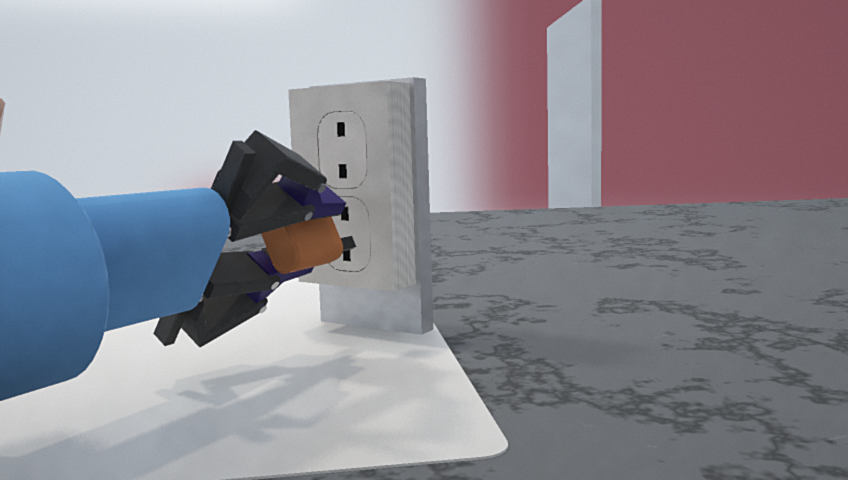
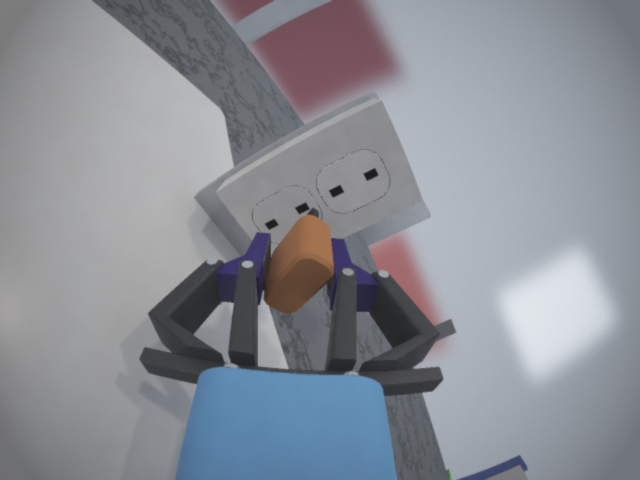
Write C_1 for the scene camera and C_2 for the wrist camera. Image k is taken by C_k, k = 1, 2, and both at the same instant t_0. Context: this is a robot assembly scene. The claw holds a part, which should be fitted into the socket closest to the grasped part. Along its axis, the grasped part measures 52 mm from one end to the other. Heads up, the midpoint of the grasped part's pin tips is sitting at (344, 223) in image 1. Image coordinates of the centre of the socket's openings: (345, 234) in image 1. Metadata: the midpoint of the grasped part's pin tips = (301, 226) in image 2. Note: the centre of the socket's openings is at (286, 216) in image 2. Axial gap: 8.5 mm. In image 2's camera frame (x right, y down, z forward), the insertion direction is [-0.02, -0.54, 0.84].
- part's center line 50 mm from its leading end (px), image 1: (277, 234)
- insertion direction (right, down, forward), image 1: [0.53, -0.13, 0.84]
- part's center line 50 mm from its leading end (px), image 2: (296, 285)
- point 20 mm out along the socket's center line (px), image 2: (283, 234)
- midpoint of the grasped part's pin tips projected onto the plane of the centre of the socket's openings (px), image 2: (301, 219)
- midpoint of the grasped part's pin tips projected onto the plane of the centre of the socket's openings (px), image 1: (354, 221)
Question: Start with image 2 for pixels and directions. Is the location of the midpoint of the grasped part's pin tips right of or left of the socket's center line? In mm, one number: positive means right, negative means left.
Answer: 9
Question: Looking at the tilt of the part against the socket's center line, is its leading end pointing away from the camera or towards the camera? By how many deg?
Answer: 0.0°
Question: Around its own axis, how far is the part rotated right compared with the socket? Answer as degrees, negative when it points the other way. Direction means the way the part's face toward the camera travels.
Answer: -24.8
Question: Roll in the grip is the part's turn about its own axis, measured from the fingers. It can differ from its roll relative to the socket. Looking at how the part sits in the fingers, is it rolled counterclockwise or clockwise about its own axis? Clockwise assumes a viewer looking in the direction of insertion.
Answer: clockwise
